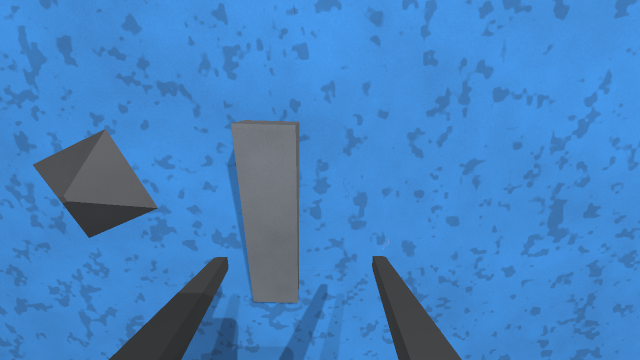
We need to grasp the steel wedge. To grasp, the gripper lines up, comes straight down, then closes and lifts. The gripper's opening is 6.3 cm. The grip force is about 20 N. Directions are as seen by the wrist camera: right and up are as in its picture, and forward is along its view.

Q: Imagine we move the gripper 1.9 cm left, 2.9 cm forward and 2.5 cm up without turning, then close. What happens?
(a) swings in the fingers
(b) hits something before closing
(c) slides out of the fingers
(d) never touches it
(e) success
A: e

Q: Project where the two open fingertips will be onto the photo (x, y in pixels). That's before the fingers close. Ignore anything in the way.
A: (211, 200) and (326, 199)

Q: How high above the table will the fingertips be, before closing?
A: 0.9 cm

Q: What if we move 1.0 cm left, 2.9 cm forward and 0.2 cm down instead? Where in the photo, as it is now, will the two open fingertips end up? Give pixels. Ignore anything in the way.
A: (228, 248) and (343, 247)

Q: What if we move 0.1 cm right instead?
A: (229, 262) and (374, 261)

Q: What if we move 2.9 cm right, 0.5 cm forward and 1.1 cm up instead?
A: (295, 234) and (433, 233)
